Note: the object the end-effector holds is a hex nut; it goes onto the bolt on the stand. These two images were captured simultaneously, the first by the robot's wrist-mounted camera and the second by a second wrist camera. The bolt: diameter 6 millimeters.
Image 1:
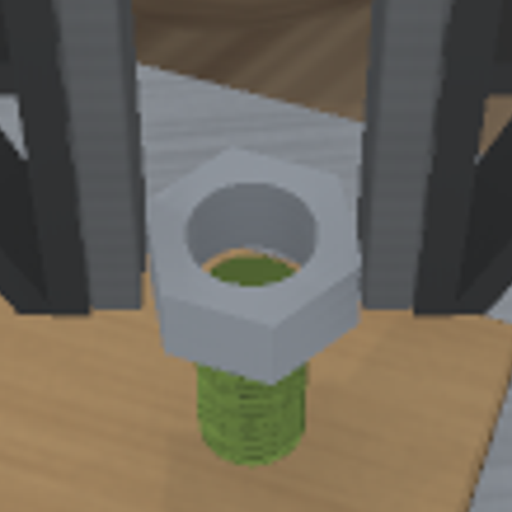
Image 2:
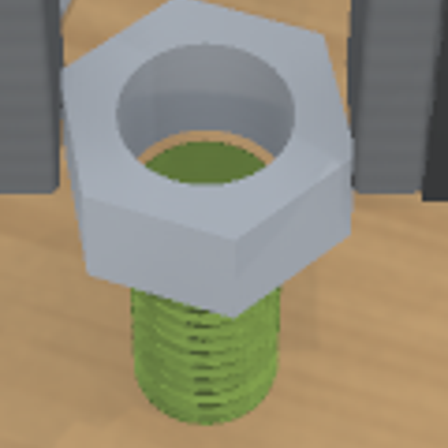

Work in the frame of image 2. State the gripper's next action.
It's lined up and straight, so slide it straight on.
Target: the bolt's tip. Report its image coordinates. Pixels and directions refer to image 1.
(251, 298)
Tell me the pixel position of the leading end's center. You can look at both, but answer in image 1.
(251, 297)
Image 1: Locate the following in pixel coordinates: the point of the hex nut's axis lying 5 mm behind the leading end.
(251, 234)
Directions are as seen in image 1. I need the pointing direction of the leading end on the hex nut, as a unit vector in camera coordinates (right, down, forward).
[0.00, 0.62, 0.79]
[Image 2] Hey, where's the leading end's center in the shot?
(205, 198)
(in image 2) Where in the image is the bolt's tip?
(205, 200)
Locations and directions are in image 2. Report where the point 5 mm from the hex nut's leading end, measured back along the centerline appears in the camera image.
(205, 114)
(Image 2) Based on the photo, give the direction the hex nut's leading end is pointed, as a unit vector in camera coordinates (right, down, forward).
[0.00, 0.62, 0.79]
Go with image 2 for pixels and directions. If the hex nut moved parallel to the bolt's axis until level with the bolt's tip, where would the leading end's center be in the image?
(205, 200)
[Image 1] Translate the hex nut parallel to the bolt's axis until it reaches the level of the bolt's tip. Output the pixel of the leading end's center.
(251, 298)
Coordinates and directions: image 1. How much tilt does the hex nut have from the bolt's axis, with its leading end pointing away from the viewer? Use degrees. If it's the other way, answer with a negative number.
0.0
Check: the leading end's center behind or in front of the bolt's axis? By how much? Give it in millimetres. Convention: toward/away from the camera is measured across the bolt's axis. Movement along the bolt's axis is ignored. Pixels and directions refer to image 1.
0 mm
